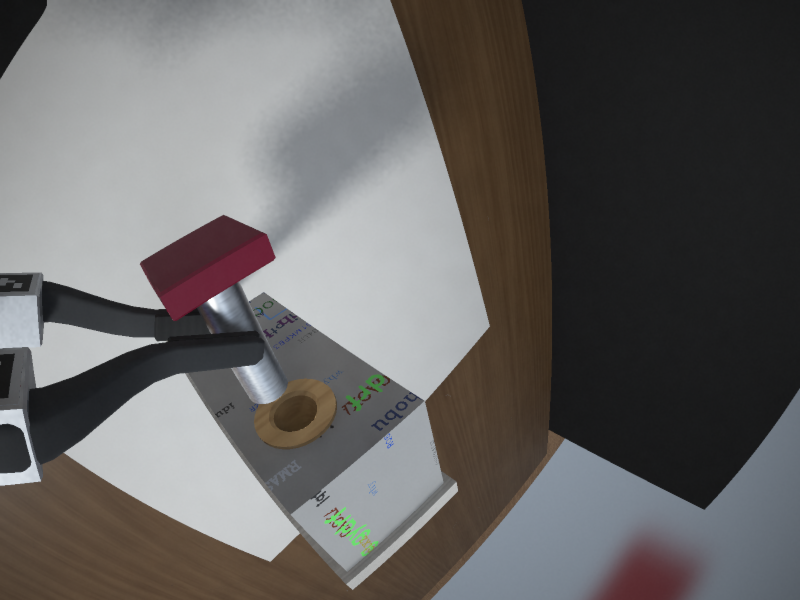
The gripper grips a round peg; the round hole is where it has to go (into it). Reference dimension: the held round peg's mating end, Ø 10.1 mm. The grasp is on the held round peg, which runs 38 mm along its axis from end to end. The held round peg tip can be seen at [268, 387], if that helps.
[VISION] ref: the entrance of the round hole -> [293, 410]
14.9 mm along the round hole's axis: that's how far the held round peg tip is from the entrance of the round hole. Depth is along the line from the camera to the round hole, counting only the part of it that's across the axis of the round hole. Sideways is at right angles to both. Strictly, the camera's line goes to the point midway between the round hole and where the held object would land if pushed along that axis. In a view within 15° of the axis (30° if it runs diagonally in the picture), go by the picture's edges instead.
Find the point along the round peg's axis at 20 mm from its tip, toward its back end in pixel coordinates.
[232, 322]
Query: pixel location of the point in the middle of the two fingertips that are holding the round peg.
[245, 333]
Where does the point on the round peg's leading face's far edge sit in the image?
[261, 376]
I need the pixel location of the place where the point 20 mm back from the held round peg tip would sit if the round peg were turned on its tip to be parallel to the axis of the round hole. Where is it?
[232, 322]
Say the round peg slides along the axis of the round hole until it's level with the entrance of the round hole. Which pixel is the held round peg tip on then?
[290, 425]
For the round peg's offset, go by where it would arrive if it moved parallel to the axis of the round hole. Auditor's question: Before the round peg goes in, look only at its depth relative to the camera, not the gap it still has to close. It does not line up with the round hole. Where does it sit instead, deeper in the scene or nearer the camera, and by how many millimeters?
Nearer the camera, 4.3 mm
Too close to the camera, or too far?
Too close.
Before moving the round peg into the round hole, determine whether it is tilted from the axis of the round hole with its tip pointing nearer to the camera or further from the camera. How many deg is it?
0.0 degrees
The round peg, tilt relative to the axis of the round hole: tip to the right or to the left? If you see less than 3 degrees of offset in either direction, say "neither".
neither
